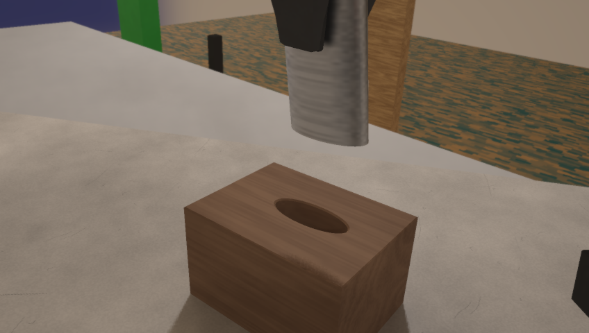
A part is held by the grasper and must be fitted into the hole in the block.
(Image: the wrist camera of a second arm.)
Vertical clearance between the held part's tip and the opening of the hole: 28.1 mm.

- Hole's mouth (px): x=310, y=214
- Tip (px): x=328, y=133
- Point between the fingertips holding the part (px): x=320, y=44
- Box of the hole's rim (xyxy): [275, 199, 347, 232]
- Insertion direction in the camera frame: [-0.04, 0.90, 0.44]
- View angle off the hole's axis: 58°
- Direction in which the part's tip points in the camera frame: [0.08, 0.89, 0.46]
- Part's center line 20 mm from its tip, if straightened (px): x=333, y=60
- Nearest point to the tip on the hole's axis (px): x=315, y=129
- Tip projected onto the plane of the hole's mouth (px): x=321, y=220
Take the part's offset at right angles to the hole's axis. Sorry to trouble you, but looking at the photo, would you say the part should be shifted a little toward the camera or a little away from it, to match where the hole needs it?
away
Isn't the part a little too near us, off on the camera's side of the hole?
Yes
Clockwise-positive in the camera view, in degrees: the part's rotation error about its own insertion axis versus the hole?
5°
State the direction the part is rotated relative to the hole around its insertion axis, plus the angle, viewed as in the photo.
clockwise, 5°
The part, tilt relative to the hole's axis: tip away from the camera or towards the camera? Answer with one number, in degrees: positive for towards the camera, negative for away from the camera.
-1
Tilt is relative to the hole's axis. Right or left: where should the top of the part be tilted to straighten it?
right
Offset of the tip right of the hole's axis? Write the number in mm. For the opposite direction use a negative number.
3.6
